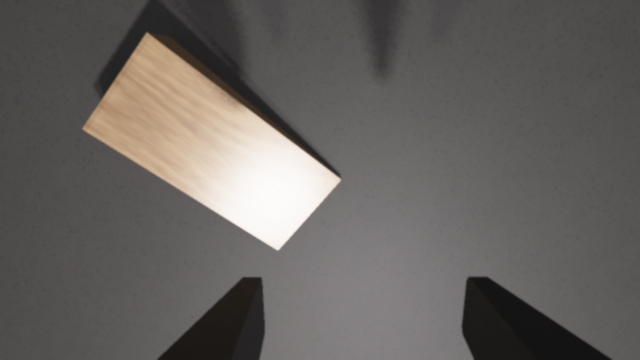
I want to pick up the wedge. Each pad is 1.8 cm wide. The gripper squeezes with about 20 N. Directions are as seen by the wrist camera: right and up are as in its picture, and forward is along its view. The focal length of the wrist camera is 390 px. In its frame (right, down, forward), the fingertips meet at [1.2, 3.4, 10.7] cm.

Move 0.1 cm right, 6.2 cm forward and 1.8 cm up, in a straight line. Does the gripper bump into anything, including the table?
No.

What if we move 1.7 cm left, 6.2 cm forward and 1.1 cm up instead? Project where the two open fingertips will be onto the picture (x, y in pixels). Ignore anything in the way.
[244, 232] and [371, 232]

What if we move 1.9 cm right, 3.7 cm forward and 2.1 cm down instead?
[329, 328] and [478, 328]

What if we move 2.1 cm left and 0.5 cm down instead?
[186, 322] and [385, 322]

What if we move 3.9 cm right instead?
[404, 303] and [605, 303]

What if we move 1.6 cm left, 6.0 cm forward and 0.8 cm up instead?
[247, 240] and [376, 239]

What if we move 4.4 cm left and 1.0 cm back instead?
[82, 315] and [300, 315]

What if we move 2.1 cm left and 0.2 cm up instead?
[186, 295] and [386, 295]
